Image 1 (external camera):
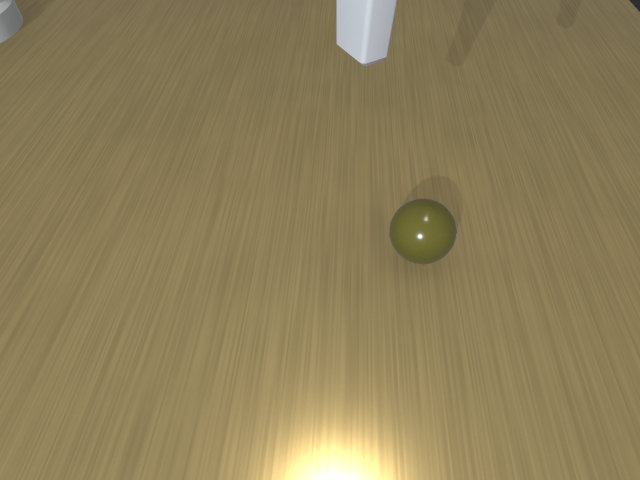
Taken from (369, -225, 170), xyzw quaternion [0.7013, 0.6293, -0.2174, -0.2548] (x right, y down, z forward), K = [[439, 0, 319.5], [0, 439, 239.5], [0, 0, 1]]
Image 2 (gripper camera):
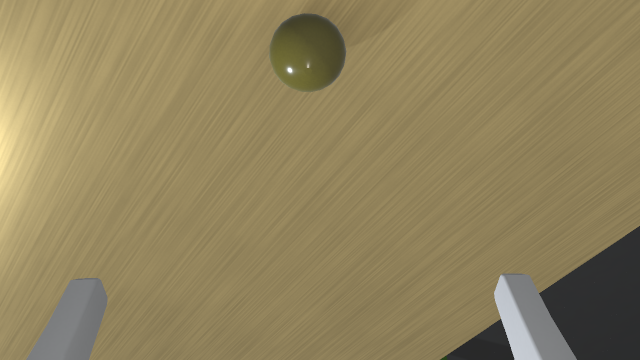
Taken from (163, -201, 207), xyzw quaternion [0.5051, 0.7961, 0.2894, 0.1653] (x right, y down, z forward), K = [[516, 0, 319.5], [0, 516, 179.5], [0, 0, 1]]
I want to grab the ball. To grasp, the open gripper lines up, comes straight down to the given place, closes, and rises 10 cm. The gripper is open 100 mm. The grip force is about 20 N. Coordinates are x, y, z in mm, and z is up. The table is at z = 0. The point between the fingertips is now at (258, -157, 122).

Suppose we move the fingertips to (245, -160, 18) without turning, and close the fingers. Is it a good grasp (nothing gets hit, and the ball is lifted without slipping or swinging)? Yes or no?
Yes

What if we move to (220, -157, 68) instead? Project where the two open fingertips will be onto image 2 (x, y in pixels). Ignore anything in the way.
(185, 67) and (522, 67)

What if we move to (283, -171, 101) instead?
(59, 272) and (389, 269)

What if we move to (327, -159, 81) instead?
(94, 309) and (352, 306)

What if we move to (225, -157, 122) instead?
(135, 198) and (590, 195)

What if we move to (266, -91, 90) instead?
(322, 281) and (605, 278)

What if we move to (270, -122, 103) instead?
(227, 294) and (541, 290)
